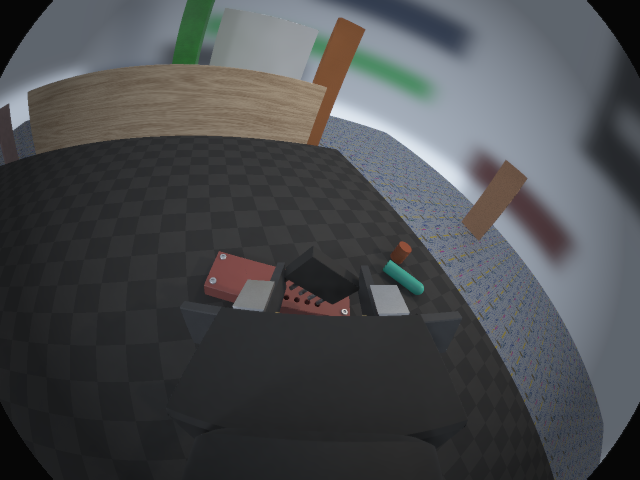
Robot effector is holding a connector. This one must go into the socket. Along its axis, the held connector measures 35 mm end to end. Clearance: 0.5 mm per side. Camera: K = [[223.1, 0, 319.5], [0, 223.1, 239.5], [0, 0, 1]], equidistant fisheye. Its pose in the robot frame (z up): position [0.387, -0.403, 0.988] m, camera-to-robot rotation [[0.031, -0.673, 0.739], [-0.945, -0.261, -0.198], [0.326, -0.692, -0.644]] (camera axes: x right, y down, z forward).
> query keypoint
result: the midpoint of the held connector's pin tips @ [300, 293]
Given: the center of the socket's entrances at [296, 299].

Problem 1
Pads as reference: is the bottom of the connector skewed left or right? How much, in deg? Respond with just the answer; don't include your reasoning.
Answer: left, 43 degrees

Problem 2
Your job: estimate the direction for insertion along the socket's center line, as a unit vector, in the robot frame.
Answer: [0.00, 0.00, -1.00]

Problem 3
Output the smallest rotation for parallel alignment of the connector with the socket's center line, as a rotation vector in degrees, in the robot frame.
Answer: [-25, -3, 0]

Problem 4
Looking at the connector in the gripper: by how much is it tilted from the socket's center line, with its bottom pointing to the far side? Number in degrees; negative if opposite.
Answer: -10

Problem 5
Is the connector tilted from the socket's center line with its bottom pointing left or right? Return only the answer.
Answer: left

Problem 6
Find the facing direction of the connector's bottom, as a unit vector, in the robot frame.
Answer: [-0.04, 0.42, -0.91]

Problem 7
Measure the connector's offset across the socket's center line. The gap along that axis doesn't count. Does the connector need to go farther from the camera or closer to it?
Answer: Farther from the camera, by 5.0 mm.

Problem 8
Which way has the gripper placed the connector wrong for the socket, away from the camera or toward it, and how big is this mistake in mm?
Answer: Toward the camera, 5.0 mm.
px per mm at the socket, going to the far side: 1.1
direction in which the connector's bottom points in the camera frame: [-0.70, 0.54, 0.47]
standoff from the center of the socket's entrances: 16.2 mm
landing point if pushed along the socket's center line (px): [294, 304]
